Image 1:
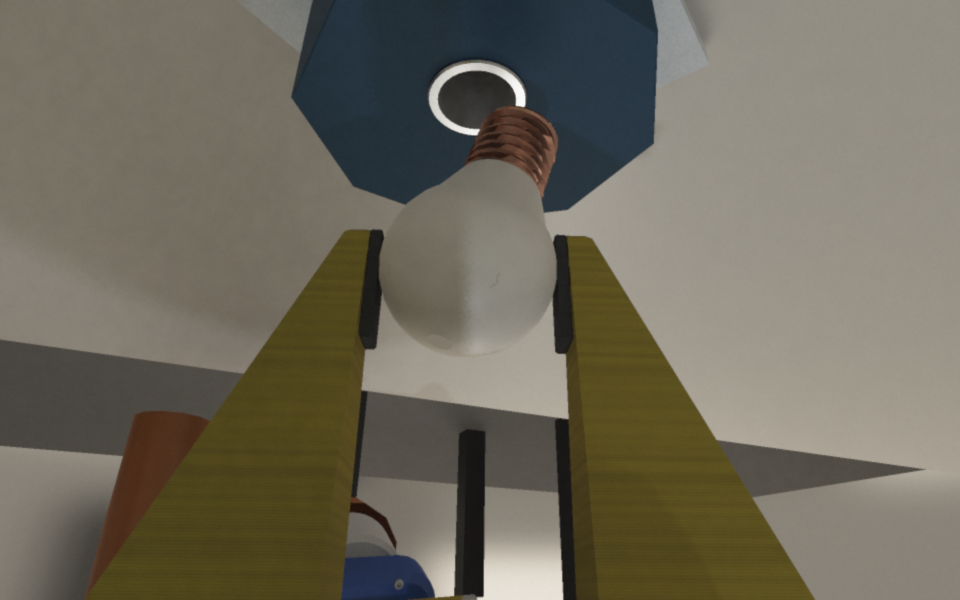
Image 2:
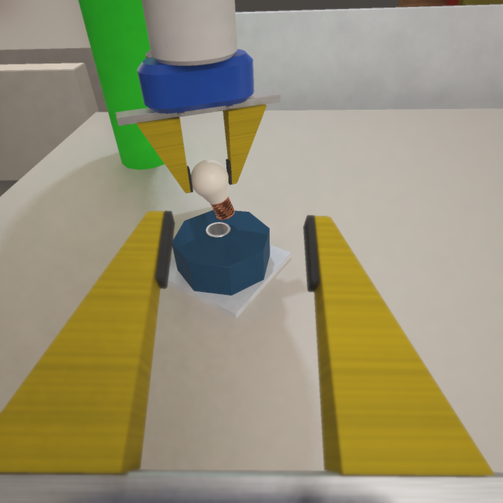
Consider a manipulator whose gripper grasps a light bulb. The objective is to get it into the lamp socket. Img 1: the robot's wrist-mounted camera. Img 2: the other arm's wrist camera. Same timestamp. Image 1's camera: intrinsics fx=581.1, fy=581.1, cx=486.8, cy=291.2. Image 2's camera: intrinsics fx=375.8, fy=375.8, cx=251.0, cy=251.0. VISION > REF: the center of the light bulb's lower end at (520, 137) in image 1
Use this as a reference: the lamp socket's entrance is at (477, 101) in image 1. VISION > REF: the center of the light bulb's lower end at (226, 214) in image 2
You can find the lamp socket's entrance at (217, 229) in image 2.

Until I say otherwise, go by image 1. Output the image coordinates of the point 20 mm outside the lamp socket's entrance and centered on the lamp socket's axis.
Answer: (475, 173)

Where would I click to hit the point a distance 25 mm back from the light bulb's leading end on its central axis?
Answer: (486, 223)

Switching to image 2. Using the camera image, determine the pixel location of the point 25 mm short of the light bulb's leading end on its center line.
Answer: (215, 190)

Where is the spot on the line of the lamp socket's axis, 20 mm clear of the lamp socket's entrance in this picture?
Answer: (215, 209)

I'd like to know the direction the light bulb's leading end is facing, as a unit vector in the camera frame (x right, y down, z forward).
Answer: [0.34, 0.74, 0.58]

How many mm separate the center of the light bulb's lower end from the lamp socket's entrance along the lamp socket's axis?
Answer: 11.7 mm

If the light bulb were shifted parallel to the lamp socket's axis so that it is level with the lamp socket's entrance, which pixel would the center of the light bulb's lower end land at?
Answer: (227, 225)

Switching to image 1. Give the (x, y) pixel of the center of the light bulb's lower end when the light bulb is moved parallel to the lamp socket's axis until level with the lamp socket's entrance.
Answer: (519, 96)

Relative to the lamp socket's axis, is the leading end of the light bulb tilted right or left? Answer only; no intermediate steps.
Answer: right

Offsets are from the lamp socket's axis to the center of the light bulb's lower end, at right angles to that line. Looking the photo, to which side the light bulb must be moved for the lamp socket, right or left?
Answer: Left

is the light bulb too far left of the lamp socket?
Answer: no

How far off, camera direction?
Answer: 1.5 mm too close to the camera.

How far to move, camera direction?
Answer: 1.5 mm away from the camera.

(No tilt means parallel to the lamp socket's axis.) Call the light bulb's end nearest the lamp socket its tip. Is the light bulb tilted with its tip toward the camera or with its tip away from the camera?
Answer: It's tilted 8° with its tip away from the camera.

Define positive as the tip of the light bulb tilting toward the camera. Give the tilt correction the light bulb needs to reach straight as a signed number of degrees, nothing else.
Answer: 8
